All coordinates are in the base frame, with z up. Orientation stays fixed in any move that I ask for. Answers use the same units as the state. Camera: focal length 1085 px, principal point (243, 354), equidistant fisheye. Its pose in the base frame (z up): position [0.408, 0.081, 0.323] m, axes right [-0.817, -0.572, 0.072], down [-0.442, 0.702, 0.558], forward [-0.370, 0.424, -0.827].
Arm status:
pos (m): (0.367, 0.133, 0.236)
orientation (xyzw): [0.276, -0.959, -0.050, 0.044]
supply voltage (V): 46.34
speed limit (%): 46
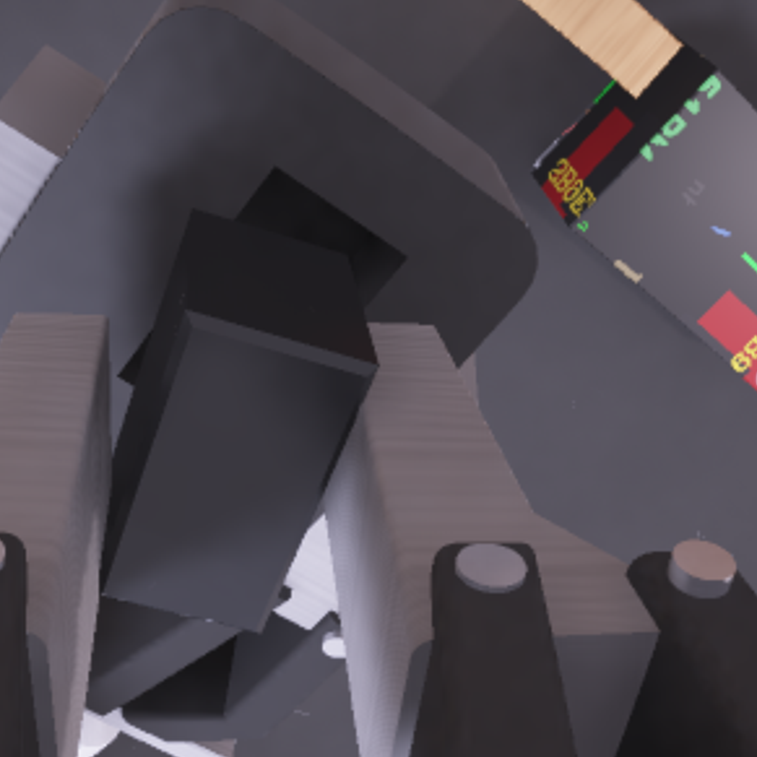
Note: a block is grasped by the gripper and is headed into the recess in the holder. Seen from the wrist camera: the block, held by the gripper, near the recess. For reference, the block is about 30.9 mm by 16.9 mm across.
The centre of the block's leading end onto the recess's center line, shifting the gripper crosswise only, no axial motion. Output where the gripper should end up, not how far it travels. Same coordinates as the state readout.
(0.365, 0.130, 0.236)
